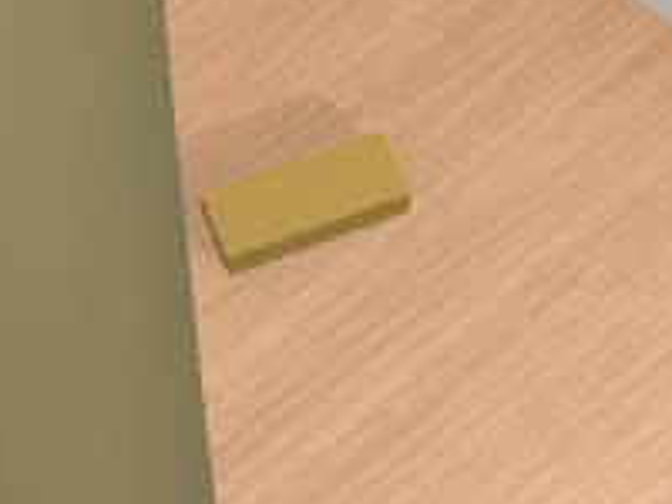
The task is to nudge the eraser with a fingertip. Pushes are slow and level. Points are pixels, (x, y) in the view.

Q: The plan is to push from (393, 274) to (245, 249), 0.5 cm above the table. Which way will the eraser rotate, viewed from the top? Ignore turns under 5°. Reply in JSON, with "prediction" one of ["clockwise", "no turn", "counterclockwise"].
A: {"prediction": "clockwise"}
